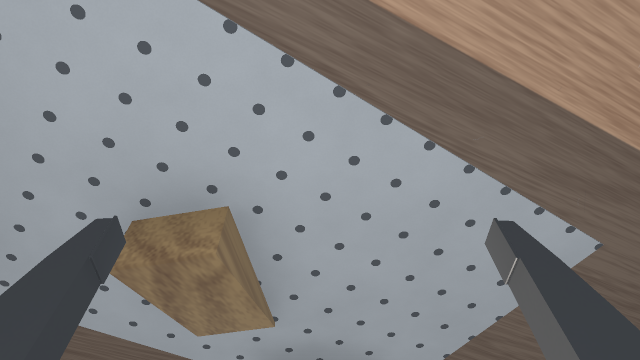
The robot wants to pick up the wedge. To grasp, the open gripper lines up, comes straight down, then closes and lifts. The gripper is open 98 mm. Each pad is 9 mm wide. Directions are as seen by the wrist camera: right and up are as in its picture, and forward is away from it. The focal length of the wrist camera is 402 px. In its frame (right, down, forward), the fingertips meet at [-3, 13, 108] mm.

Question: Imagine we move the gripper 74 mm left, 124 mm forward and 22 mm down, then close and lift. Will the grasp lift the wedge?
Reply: Yes
